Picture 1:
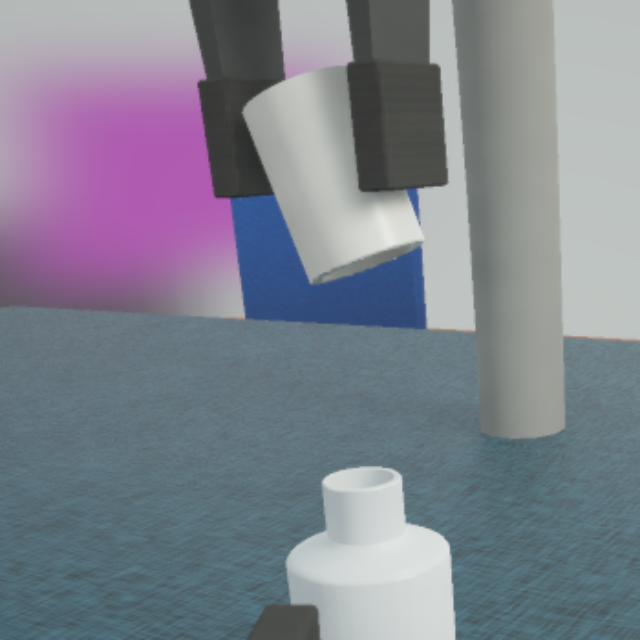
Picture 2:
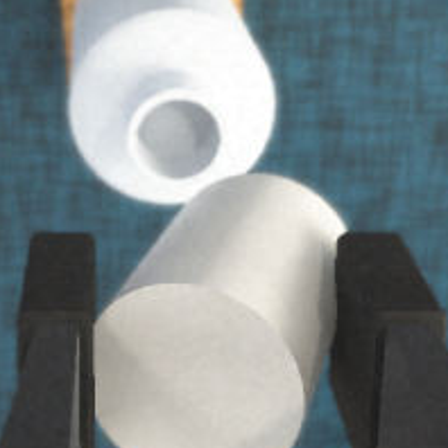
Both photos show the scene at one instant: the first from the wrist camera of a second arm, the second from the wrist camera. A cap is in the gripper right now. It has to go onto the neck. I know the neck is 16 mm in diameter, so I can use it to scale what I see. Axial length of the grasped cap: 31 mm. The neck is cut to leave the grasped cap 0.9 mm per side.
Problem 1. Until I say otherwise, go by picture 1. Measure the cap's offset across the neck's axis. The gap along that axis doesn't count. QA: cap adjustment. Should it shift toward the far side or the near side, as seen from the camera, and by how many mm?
Far side, 5.1 mm
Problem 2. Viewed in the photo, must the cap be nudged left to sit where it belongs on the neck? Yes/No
Yes
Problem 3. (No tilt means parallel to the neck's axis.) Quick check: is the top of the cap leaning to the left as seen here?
Yes.
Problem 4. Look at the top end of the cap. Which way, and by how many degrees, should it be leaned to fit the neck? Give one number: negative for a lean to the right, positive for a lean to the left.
-17°
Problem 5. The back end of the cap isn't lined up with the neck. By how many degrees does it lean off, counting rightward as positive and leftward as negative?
-17°
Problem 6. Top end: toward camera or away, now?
away
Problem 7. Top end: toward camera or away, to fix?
toward
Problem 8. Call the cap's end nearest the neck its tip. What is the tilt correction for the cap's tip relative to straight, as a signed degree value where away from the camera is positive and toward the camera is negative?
+12°
